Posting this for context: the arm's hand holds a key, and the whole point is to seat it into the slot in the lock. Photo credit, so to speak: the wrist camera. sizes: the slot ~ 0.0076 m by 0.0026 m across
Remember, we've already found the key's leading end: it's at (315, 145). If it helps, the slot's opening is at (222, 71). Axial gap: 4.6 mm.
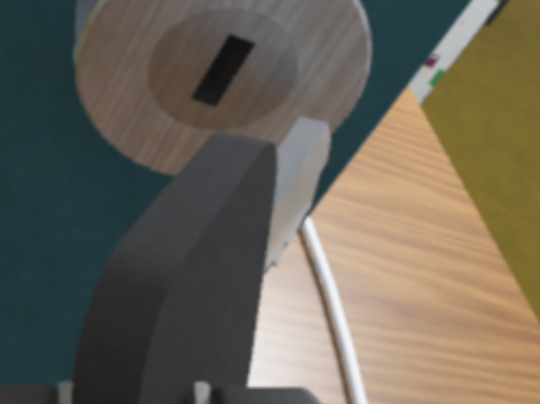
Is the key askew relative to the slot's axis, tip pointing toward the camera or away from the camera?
Away
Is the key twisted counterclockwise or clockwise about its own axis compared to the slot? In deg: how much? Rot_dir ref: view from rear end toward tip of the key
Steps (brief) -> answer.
Across its tip, its midline runs from (302, 142) to (329, 148)
Matched to the slot, that would run from (304, 138) to (327, 152)
So it's rolled about 23° counterclockwise
So: 23° counterclockwise
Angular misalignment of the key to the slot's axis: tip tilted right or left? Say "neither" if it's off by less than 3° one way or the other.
Right
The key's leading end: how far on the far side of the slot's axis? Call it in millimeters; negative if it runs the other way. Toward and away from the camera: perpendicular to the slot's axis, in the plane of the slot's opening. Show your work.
Tip at (315, 145), slot at (222, 71)
Gap along the axis ≈ 4.6 mm
Pushed straight in, it lands at (306, 113)
Its miss has a component of 61.2 px away from the camera
Scale that way ≈ 8.83 px/mm
Offset = 61.2 / 8.83 = 6.9 mm
So: 6.9
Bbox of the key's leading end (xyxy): [301, 131, 330, 159]
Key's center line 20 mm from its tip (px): (252, 251)
